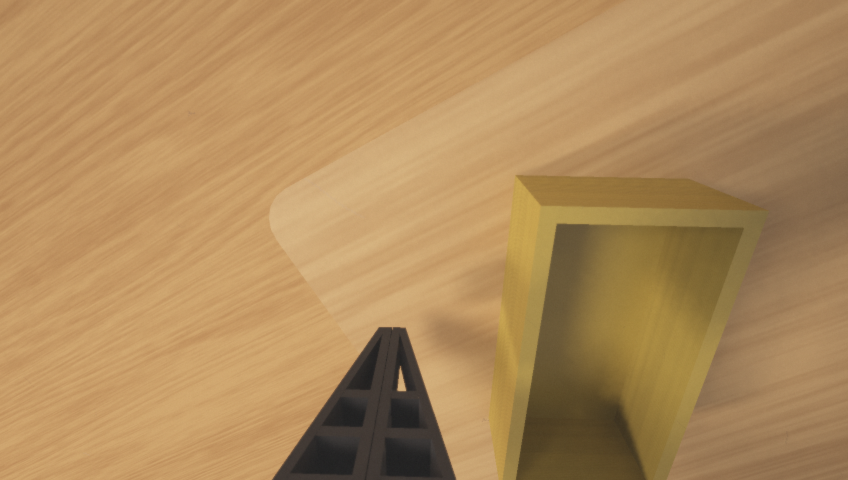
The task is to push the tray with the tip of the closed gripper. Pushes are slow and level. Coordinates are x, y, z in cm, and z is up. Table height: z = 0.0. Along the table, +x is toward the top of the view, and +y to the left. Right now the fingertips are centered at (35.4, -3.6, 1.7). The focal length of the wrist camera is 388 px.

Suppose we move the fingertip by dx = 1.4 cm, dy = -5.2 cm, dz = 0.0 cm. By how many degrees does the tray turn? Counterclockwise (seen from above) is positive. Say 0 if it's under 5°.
-22
